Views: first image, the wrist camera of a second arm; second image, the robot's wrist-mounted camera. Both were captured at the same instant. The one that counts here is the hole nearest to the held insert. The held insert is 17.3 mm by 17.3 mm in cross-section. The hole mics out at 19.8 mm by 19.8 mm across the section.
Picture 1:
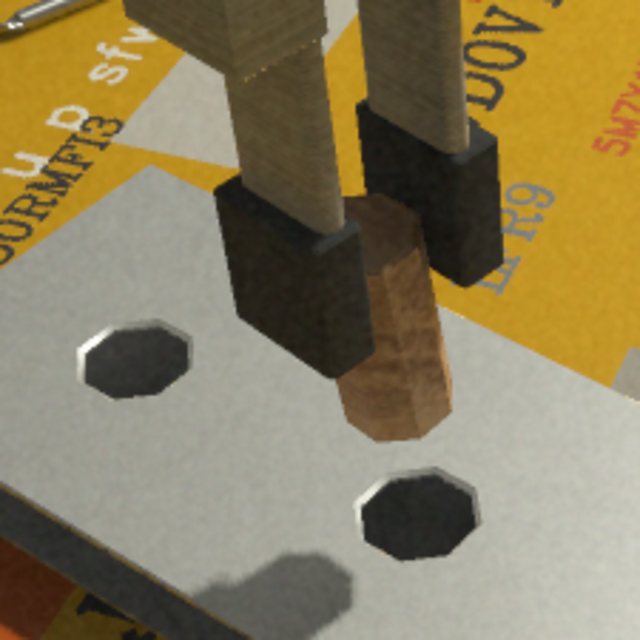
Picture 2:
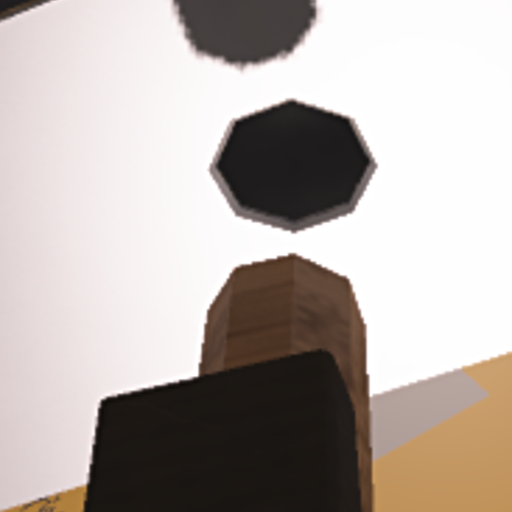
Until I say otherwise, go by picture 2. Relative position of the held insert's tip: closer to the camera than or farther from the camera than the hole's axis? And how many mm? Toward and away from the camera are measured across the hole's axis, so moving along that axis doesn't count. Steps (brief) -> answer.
Picture 2: tip at [286, 314], hole at [293, 167]
Picture 1: tip at [400, 403], hole at [417, 513]
Let g be the gap along the axis, d the offset away from picture 2's camera, and s the offset to the right in picture 2
s ≈ -1.1 mm
In picture 2 it looks 16.8 mm out along the axis: 0.62 g + 0.78 d = 16.8
In picture 1 it looks -0.9 mm across the axis (right is positive): 0.92 d - 0.39 s = -0.9
Solving: g = 28.9 mm, d = -1.4 mm
Answer: 1.4 mm closer
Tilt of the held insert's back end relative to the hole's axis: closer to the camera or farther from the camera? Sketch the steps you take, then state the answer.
If it were straight, the held insert would be seen about 45° from end-on
It's seen about 39° from end-on
Its back end leans 45 - 39 = 6° closer to the camera, so its tip points farther from the camera
Answer: Closer
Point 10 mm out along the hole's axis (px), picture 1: [413, 474]
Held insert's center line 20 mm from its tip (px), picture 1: [380, 320]
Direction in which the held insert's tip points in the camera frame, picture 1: [0.07, 0.63, 0.78]
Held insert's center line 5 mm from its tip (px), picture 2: [285, 343]
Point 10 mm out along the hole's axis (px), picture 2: [294, 216]
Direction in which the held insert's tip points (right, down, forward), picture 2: [0.04, -0.41, 0.91]
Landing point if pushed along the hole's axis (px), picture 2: [284, 159]
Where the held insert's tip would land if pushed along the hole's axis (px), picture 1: [413, 520]
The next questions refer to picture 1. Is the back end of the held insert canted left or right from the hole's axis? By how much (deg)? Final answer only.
4° left
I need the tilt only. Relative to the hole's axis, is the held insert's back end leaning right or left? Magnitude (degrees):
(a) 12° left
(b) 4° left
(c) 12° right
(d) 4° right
b
